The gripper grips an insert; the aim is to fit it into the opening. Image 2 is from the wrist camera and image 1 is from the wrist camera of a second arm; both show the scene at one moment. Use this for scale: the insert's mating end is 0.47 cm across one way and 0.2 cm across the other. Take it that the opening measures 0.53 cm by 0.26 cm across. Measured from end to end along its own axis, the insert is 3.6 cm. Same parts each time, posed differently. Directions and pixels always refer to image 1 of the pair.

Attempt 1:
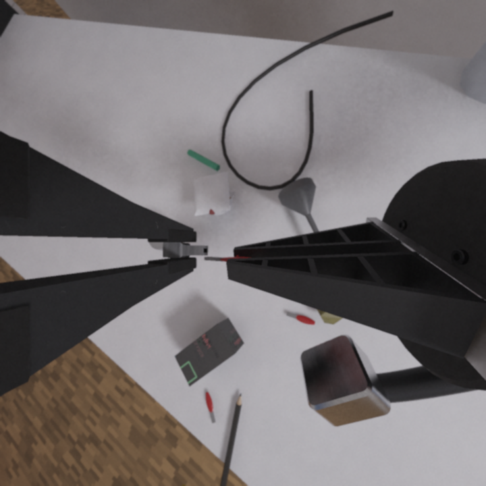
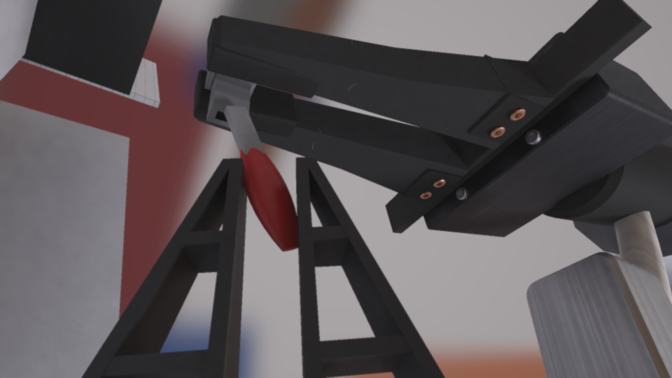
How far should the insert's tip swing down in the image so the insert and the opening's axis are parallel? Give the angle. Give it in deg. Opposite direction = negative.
+1
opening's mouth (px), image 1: (205,250)
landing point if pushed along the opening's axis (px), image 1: (204,258)

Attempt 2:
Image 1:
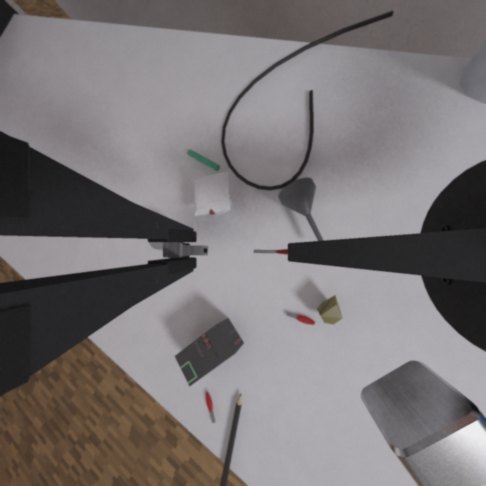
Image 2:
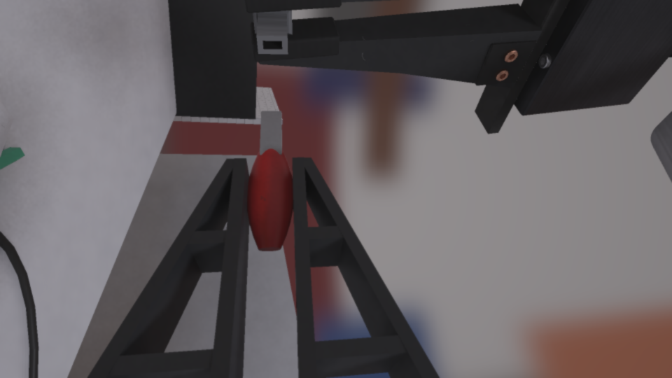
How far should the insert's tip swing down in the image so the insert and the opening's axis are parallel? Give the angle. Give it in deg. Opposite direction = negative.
0
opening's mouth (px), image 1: (205,250)
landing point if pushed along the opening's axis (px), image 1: (205,250)

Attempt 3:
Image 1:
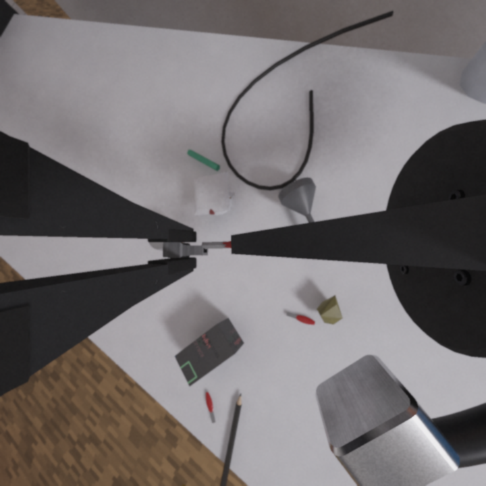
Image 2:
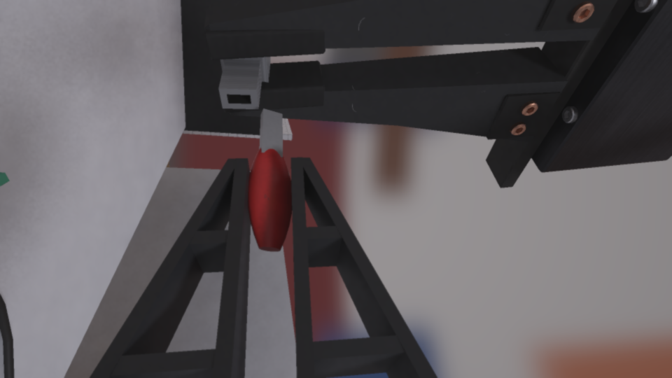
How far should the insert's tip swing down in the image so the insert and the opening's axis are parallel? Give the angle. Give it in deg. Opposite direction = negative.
-2
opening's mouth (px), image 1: (205,250)
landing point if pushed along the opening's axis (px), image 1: (200,245)
